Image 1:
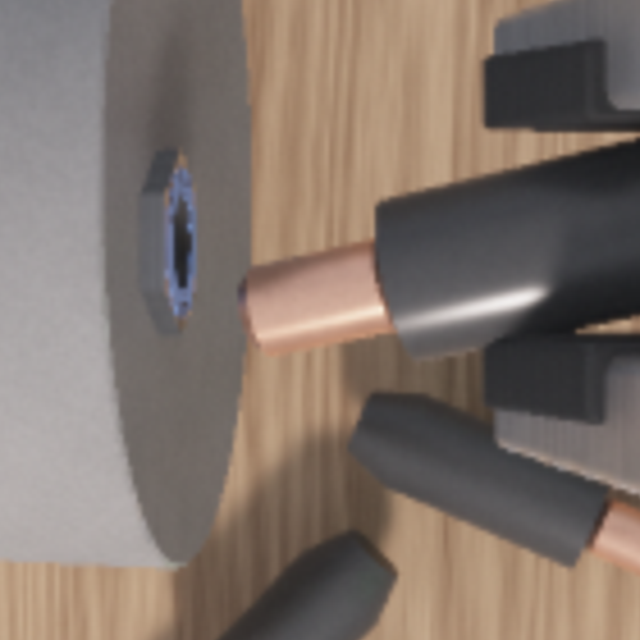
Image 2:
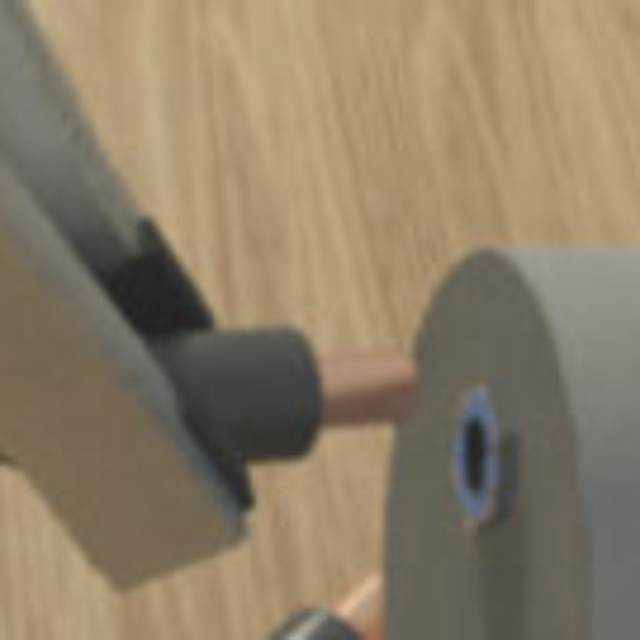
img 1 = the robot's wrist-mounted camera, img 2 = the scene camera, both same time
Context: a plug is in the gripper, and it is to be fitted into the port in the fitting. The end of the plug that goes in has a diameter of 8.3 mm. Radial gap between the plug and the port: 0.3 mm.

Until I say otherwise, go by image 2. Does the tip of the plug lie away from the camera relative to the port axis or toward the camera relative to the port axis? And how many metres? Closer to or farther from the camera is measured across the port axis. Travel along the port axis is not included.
0.002 m away

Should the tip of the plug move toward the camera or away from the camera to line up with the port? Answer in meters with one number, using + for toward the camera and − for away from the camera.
0.002

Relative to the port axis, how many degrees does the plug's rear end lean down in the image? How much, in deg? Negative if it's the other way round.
4

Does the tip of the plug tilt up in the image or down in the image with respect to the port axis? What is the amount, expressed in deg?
4° up

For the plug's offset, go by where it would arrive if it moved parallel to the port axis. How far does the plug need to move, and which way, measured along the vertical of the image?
8 mm toward the bottom

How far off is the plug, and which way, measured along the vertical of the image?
8 mm toward the top

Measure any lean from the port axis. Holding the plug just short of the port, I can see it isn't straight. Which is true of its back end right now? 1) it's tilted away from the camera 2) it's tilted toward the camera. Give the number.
2

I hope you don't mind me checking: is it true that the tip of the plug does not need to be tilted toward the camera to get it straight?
No
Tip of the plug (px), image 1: [249, 314]
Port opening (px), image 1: [181, 242]
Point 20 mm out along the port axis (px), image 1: [401, 242]
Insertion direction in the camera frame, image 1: [-0.96, 0.00, 0.30]
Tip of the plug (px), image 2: [407, 385]
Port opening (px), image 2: [475, 456]
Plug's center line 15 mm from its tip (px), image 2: [281, 394]
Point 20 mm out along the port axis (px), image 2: [290, 454]
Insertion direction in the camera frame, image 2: [1.00, 0.00, 0.08]
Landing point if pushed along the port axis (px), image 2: [471, 385]
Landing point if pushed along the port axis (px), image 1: [172, 313]
